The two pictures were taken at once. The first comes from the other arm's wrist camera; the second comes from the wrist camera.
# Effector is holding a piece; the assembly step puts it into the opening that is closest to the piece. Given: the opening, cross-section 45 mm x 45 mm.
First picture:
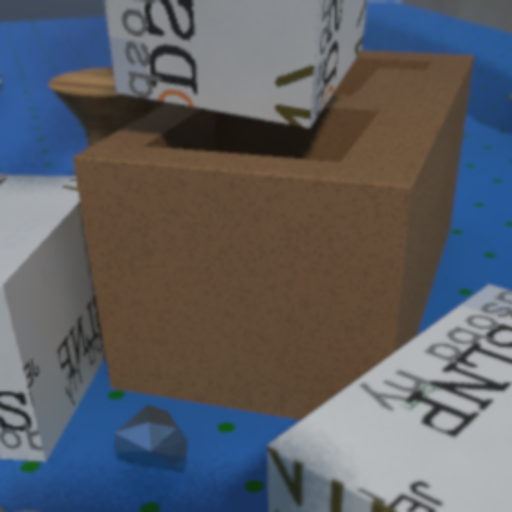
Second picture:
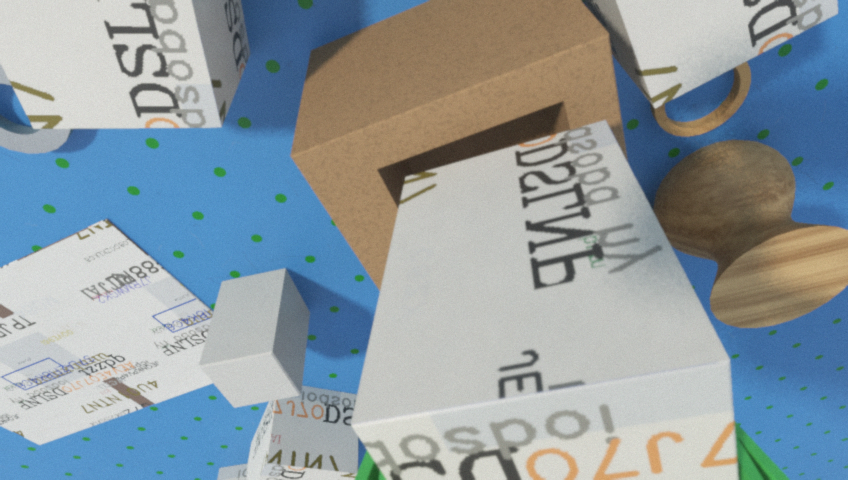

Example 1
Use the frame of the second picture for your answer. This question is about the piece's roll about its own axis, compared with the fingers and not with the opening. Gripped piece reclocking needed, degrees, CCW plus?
-17°
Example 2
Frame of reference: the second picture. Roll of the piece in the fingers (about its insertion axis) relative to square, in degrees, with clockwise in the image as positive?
-17°
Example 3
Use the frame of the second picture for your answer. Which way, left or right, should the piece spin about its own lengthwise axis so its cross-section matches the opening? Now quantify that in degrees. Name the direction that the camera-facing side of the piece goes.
left, 1°
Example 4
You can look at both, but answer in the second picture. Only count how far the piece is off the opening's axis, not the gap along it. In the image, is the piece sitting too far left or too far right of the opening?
Right
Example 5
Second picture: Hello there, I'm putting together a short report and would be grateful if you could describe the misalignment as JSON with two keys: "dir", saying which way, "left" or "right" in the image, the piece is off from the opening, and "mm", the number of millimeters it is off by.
{"dir": "right", "mm": 6}
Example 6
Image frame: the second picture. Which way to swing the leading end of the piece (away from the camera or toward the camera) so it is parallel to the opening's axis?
toward
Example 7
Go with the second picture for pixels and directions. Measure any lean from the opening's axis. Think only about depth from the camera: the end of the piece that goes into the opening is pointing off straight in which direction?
Away from the camera
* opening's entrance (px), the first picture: x=269, y=127
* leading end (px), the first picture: x=245, y=71
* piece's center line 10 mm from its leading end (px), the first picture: x=245, y=24
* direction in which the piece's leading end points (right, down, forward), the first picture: [-0.03, 0.67, 0.74]
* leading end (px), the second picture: x=525, y=230
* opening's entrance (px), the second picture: x=494, y=206
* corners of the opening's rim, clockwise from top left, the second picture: x=376, y=169, x=563, y=100, x=595, y=239, x=440, y=288
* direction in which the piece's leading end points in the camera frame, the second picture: [0.07, -0.56, 0.82]
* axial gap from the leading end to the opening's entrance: 12 mm
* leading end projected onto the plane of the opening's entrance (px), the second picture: x=515, y=199
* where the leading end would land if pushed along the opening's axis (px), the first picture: x=247, y=125
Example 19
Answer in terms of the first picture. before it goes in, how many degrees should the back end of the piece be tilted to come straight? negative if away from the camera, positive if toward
-11°
